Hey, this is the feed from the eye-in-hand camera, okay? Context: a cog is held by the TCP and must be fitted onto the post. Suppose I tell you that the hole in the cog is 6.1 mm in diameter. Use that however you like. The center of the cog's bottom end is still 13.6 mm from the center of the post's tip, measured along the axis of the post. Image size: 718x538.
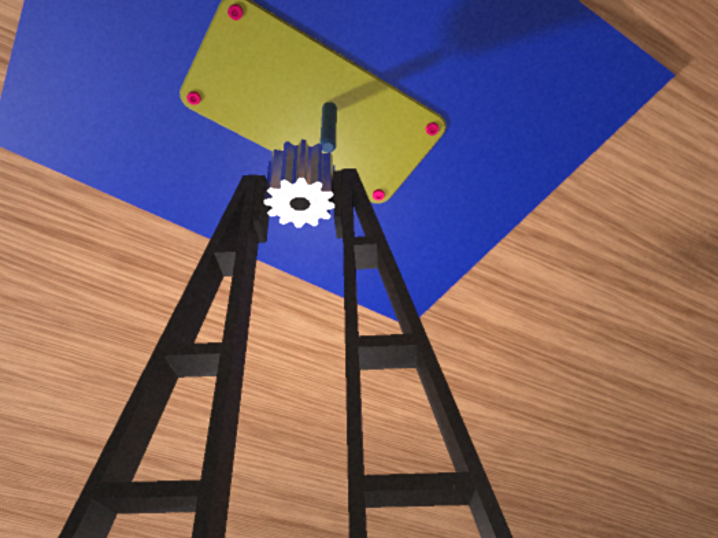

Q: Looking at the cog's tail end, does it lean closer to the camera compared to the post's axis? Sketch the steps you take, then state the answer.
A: If it were straight, the cog would be seen about 32° from end-on
It's seen about 43° from end-on
Its tail end leans 43 - 32 = 11° farther from the camera, so its leading end points closer to the camera
Answer: no
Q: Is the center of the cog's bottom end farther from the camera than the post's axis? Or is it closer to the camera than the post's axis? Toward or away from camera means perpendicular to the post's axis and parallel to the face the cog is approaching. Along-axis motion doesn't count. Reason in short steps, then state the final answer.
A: Leading end at (301, 164), post at (328, 147)
Gap along the axis ≈ 13.6 mm
Pushed straight on, it lands at (304, 142)
Its miss has a component of 3.2 px closer to the camera
Scale that way ≈ 2.76 px/mm
Offset = 3.2 / 2.76 = 1.2 mm
Answer: closer
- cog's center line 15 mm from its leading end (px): (300, 201)
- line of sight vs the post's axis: 30°
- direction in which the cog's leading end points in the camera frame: [0.00, -0.74, 0.67]
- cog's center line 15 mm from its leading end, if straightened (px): (298, 193)
